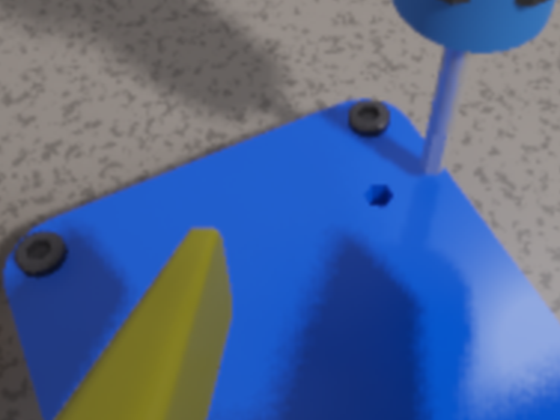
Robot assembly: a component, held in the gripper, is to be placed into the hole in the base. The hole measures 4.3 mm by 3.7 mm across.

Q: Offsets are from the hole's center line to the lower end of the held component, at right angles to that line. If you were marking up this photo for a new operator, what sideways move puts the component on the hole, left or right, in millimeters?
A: Left, 7.4 mm
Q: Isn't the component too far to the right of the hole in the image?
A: Yes
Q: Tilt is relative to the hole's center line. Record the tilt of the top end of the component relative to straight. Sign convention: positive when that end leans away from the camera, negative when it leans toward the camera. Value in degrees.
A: -4°
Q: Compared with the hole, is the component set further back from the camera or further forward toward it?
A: Further back
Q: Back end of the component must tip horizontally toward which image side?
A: Left
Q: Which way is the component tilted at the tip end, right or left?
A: Left
